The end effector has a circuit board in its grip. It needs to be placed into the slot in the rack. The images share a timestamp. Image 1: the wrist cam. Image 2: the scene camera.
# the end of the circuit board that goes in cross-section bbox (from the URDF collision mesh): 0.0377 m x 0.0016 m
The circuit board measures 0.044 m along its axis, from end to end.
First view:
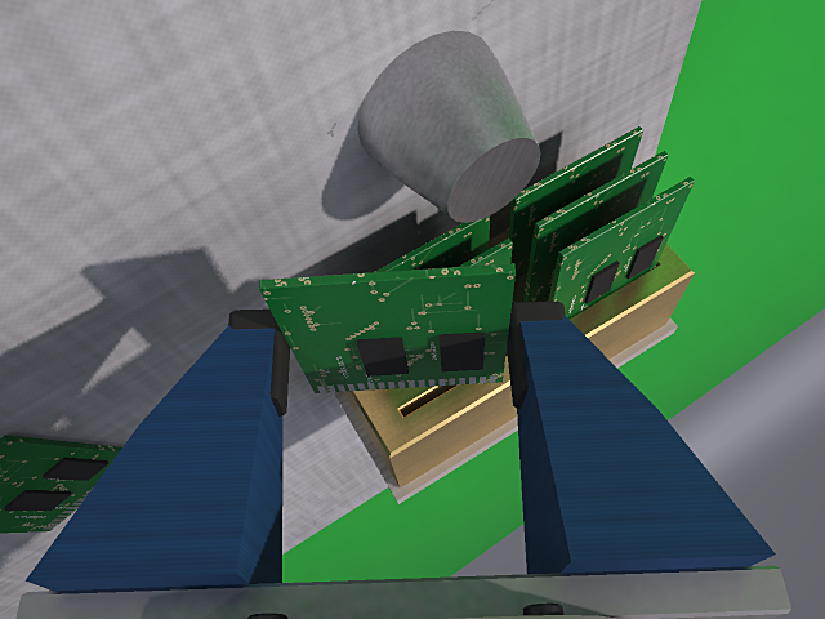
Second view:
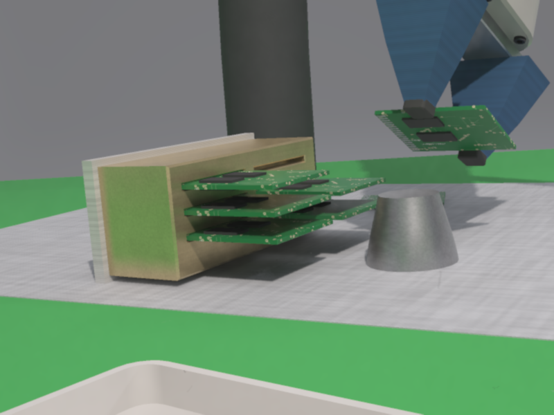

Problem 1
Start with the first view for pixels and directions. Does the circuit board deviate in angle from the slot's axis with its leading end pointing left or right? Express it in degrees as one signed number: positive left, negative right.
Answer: 0
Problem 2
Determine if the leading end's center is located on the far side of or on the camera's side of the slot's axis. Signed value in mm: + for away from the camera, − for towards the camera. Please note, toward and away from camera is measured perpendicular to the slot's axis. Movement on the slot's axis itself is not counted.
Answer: -17.9
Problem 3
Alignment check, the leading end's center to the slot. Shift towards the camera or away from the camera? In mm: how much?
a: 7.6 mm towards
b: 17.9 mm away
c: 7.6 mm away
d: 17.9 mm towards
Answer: b
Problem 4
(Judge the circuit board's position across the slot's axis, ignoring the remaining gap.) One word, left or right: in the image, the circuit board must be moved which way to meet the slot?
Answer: right
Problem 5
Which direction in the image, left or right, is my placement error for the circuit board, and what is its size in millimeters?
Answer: Left, 12.9 mm
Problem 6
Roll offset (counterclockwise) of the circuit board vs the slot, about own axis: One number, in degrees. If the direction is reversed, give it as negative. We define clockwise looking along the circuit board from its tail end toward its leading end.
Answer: -29
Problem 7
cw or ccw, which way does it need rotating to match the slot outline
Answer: ccw
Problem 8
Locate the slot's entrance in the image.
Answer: (463, 375)
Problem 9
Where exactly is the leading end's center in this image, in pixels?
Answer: (408, 384)
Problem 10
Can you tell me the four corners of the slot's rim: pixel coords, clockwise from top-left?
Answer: (399, 409), (521, 336), (526, 343), (403, 416)
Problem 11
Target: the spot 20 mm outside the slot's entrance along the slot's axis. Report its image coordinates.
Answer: (463, 344)
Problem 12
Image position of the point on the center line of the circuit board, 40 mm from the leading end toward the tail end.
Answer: (388, 289)
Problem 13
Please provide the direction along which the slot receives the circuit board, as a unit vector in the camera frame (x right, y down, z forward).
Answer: [0.07, 0.45, 0.89]
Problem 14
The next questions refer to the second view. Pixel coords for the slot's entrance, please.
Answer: (280, 164)
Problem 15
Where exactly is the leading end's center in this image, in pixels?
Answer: (394, 132)
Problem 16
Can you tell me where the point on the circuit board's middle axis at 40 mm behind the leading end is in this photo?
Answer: (490, 128)
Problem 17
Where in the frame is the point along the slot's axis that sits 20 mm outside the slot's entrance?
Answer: (322, 163)
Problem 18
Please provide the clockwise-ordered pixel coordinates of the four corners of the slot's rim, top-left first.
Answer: (254, 167), (304, 155), (305, 161), (254, 173)
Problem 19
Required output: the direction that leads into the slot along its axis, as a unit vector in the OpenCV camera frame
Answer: [-0.83, -0.02, 0.55]
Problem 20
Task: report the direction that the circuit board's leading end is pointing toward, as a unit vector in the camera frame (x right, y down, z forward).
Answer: [-0.83, -0.02, 0.55]
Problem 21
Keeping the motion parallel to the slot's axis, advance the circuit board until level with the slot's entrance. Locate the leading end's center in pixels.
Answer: (303, 135)
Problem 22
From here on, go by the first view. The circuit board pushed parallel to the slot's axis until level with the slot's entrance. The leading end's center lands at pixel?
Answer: (420, 445)
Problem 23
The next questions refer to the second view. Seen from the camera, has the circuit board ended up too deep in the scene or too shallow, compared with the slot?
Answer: Too deep
